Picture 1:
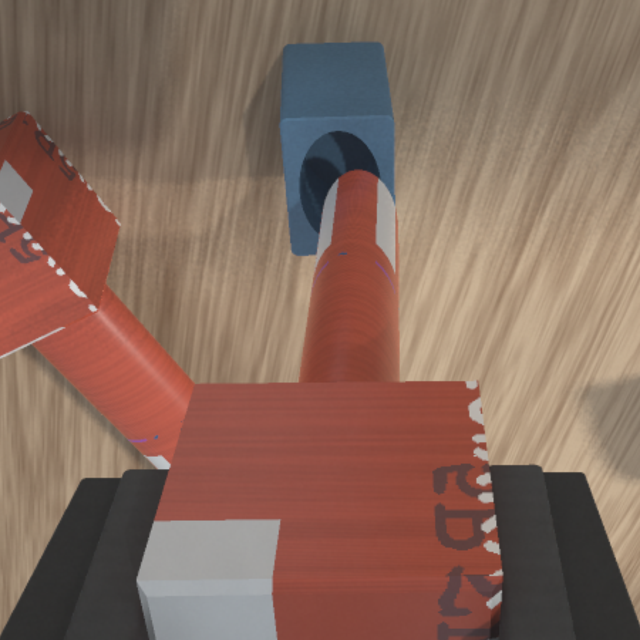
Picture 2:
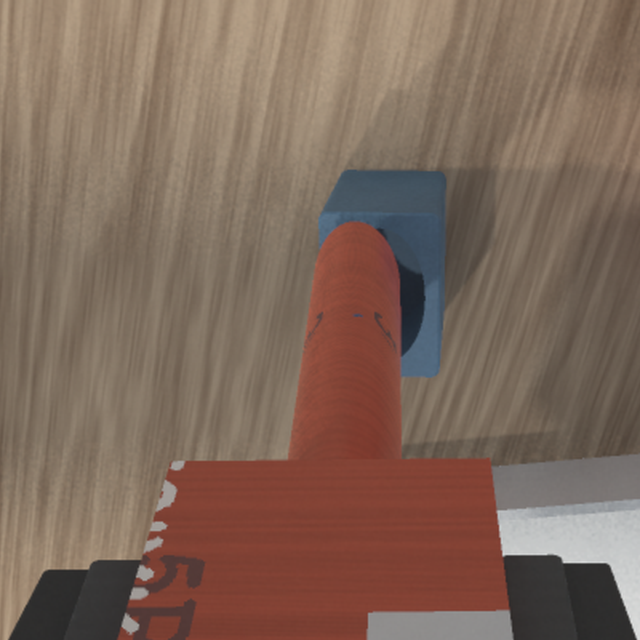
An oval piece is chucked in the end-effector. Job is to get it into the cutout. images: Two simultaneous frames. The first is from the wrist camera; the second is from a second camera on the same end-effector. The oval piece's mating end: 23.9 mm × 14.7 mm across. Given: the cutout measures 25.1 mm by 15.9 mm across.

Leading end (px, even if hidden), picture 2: (357, 286)

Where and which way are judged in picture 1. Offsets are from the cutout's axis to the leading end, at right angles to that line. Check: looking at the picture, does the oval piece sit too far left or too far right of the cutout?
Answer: Too far right
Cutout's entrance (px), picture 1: (340, 190)
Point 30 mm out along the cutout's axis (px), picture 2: (365, 359)
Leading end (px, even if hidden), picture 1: (360, 227)
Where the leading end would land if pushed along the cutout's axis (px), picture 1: (358, 208)
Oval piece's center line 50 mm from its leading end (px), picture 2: (346, 447)

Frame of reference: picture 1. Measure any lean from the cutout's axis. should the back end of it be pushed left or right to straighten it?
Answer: right

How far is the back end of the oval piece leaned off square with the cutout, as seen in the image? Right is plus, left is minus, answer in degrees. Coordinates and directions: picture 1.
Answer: -4°

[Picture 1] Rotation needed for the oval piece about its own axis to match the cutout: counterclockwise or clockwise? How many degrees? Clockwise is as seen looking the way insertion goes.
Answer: 0°
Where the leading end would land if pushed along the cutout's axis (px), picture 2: (361, 274)
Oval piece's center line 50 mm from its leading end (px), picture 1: (350, 370)
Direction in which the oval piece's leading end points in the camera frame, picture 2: [-0.02, -0.56, 0.83]

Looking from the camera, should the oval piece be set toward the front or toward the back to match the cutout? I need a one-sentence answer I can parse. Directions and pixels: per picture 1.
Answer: It should be set toward the front.
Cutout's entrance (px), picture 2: (380, 297)

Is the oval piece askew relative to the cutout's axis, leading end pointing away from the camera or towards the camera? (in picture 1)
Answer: Away

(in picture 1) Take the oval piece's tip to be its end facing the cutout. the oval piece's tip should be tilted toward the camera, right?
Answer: yes
